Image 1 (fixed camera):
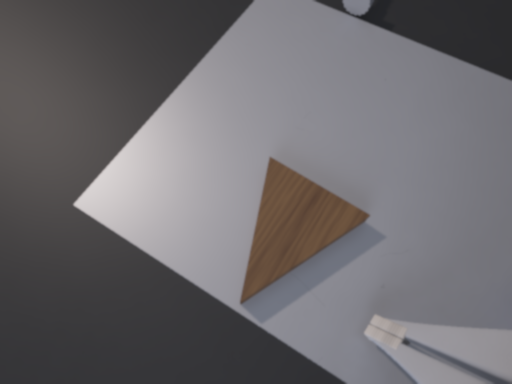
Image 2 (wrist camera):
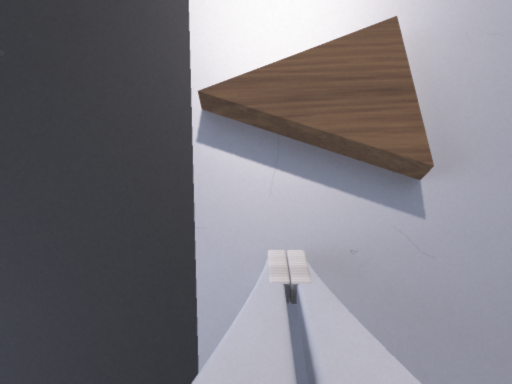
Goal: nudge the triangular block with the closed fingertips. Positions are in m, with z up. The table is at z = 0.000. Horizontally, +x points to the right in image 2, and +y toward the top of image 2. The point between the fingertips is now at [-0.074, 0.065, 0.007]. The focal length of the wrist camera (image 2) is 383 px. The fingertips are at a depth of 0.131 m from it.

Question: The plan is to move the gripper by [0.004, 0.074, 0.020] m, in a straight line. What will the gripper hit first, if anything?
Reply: Nothing
